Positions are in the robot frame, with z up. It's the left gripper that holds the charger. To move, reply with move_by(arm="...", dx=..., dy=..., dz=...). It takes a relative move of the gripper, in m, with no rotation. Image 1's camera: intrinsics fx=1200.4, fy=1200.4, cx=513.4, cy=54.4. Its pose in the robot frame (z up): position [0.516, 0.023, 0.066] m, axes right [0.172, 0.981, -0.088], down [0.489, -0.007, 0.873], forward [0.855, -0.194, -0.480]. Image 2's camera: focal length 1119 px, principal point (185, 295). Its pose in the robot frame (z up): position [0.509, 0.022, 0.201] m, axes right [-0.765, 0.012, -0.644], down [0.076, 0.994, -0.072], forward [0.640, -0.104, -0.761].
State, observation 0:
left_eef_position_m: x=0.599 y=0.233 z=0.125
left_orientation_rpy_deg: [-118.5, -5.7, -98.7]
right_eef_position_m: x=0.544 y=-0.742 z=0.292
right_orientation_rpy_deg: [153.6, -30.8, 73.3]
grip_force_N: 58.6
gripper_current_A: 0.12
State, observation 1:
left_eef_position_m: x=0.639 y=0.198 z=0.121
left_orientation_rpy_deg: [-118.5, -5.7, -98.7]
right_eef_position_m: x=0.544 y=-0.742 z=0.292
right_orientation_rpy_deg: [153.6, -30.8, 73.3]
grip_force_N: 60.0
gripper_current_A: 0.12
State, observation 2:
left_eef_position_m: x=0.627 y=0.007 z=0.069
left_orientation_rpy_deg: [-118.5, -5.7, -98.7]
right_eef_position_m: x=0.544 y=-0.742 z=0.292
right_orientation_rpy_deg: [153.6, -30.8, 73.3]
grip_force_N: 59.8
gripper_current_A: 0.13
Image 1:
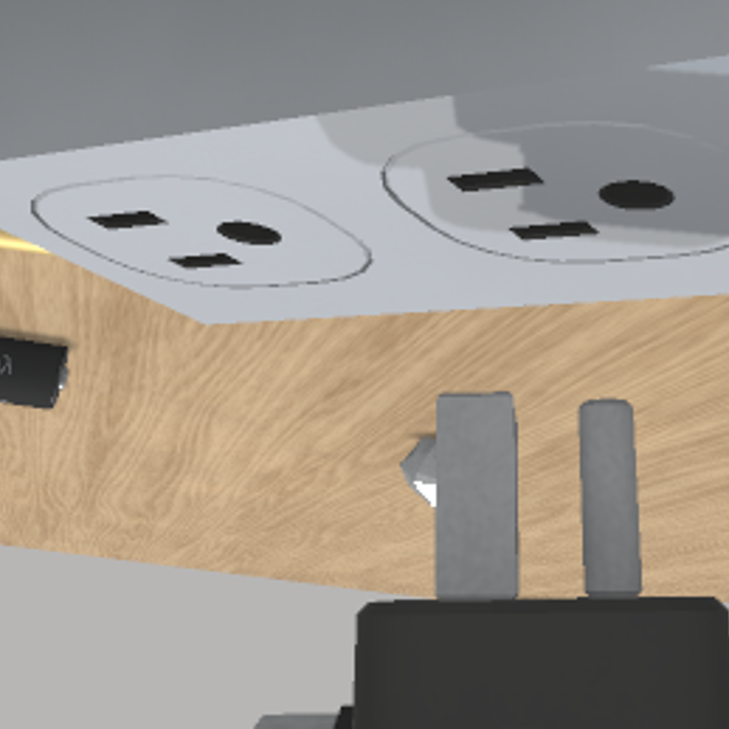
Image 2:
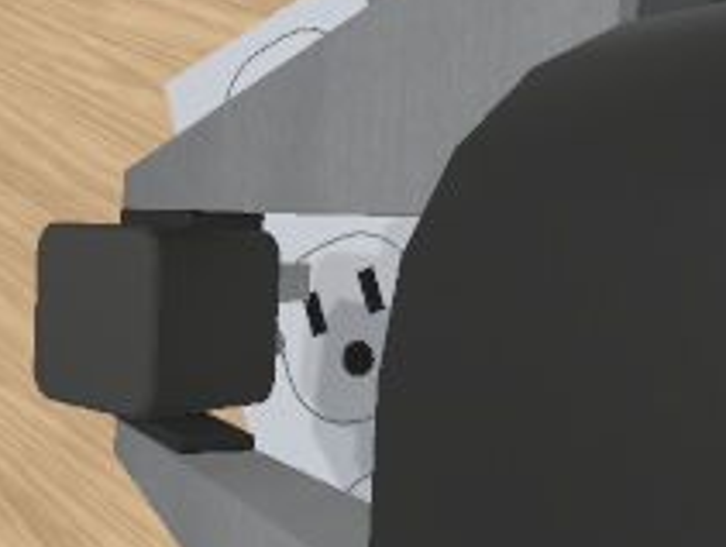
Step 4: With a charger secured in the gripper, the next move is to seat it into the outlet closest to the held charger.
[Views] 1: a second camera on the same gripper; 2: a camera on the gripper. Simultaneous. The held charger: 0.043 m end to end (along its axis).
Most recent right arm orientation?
[153.6, -30.8, 73.3]
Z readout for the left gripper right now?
0.069
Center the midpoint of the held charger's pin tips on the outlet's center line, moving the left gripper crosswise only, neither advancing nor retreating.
move_by(arm="left", dx=-0.004, dy=0.003, dz=0.000)
